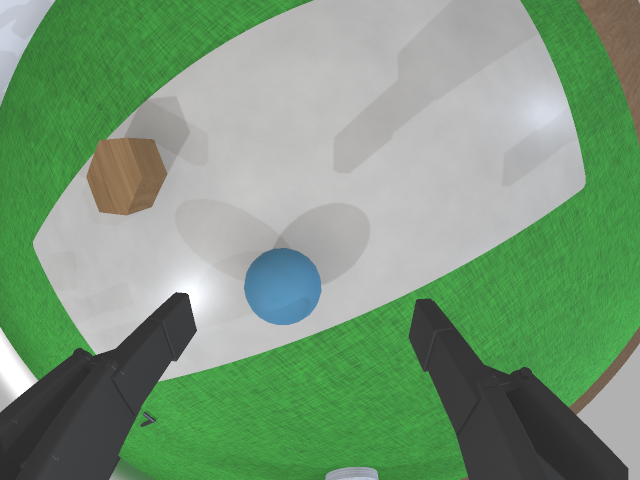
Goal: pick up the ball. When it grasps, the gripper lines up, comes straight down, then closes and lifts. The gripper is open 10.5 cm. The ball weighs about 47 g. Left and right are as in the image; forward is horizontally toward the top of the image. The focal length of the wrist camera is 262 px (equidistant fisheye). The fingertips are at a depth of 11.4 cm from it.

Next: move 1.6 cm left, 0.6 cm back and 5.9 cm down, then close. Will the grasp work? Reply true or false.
true
